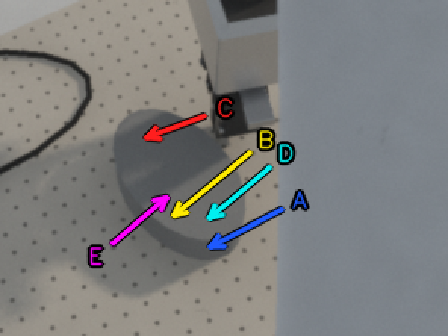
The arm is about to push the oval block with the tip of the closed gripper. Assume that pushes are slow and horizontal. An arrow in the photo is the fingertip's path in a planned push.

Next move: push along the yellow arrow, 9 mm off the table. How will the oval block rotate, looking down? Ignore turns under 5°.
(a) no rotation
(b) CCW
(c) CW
c
